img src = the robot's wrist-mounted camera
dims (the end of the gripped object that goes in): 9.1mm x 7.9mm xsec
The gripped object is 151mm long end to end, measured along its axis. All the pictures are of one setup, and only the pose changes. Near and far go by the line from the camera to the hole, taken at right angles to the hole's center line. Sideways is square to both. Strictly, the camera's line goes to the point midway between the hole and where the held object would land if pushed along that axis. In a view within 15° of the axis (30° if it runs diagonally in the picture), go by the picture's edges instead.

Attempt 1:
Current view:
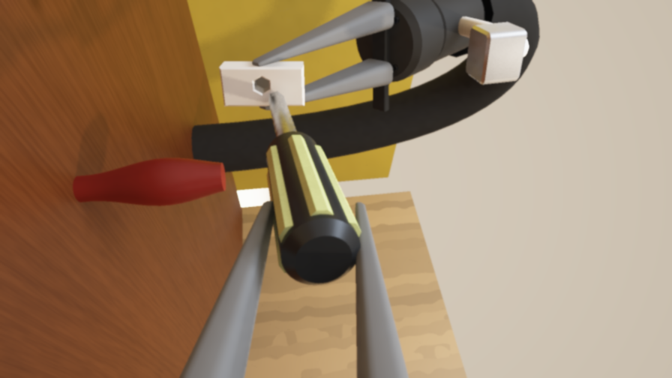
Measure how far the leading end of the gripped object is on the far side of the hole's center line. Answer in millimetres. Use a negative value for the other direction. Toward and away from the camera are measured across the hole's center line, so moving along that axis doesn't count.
3.6
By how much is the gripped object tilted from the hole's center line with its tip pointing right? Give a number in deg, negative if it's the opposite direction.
-7
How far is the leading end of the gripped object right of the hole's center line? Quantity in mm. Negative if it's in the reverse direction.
9.5
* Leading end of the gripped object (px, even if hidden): [276, 98]

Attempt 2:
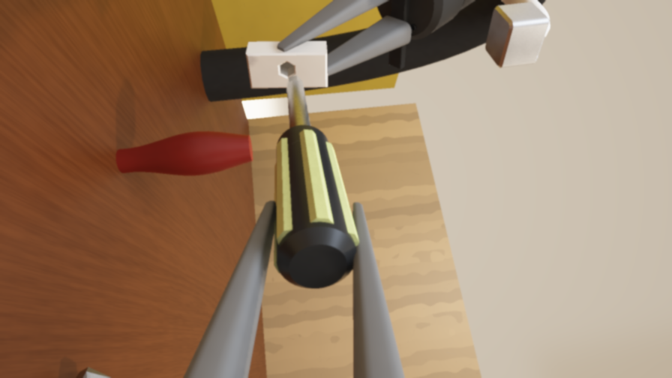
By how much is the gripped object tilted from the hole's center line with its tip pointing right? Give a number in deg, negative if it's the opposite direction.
-3
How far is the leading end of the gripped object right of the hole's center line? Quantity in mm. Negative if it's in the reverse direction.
4.6
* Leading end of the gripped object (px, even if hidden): [294, 82]

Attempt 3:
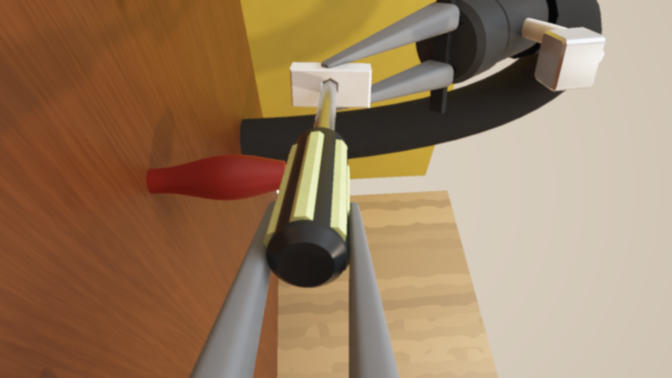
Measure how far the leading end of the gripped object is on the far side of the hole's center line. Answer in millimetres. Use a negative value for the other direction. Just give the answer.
0.0
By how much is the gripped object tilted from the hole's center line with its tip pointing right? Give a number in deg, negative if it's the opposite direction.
0
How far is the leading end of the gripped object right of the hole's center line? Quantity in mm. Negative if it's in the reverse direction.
0.0
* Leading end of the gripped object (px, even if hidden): [329, 88]

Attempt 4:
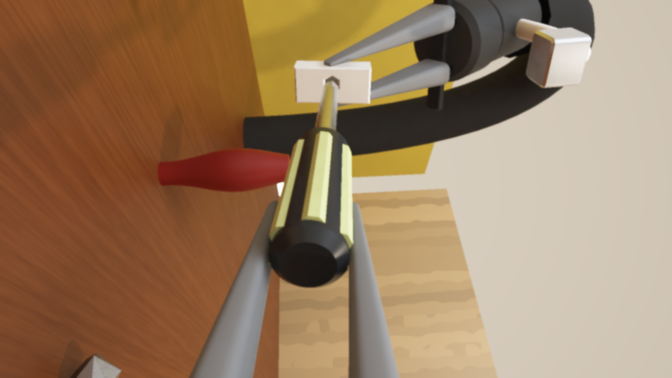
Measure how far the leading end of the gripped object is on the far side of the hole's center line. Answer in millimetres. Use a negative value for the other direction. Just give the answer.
-2.2
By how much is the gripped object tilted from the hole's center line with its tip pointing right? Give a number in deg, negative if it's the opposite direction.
0
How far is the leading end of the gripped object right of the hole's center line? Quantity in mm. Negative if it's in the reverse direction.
-0.4
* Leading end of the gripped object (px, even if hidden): [330, 88]

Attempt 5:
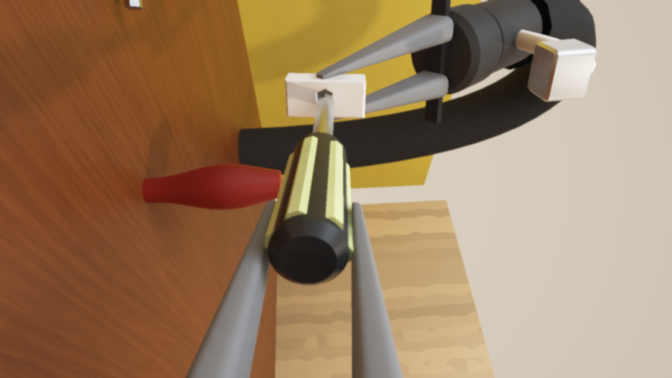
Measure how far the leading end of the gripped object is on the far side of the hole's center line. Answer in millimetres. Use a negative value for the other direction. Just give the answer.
1.1
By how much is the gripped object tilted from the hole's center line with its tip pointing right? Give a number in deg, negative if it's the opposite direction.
0
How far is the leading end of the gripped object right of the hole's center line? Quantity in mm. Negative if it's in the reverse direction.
1.6
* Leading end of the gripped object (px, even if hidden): [326, 100]

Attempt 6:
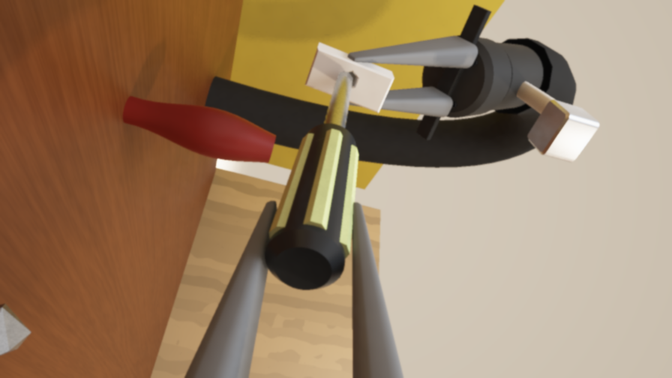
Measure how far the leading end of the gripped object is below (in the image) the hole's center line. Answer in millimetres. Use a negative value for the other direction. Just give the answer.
-1.2
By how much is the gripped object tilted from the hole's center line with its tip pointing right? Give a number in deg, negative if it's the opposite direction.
4
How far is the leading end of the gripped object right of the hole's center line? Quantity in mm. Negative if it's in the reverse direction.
-2.3
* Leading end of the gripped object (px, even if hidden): [344, 78]

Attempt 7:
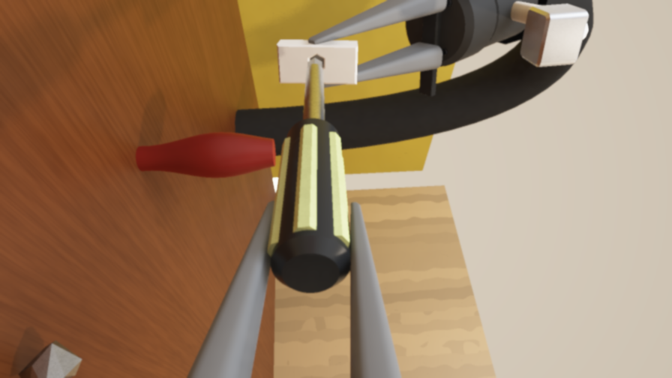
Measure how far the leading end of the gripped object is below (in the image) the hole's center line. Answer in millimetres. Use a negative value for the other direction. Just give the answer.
-1.5
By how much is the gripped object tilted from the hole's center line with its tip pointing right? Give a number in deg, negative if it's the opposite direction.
-3
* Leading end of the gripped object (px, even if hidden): [315, 65]

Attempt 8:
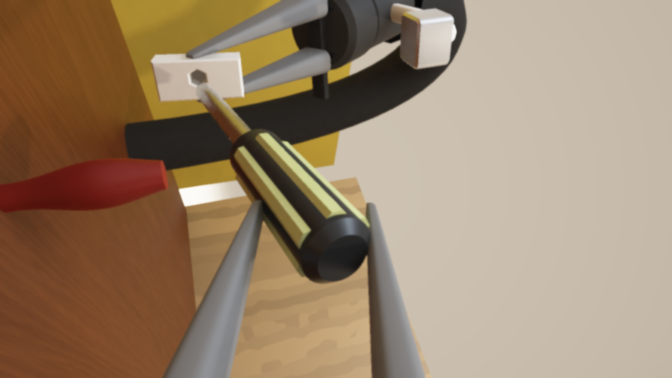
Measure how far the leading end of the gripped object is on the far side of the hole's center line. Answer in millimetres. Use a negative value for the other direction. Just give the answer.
1.8
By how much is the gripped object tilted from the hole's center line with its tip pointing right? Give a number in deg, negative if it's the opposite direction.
-15
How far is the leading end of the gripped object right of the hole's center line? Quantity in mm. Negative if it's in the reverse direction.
4.3
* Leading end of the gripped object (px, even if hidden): [203, 90]
